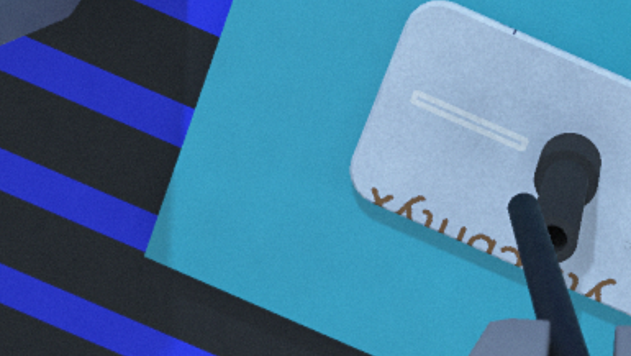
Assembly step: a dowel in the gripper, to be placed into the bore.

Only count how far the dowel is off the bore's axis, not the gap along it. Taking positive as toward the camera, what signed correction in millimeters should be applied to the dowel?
-11.7 mm

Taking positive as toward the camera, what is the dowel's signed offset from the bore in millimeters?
+11.7 mm

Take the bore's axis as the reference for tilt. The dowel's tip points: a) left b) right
a

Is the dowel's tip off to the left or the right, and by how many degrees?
The left, 13°

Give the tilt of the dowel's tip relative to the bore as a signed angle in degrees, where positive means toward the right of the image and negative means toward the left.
-13°

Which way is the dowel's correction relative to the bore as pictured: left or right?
Right
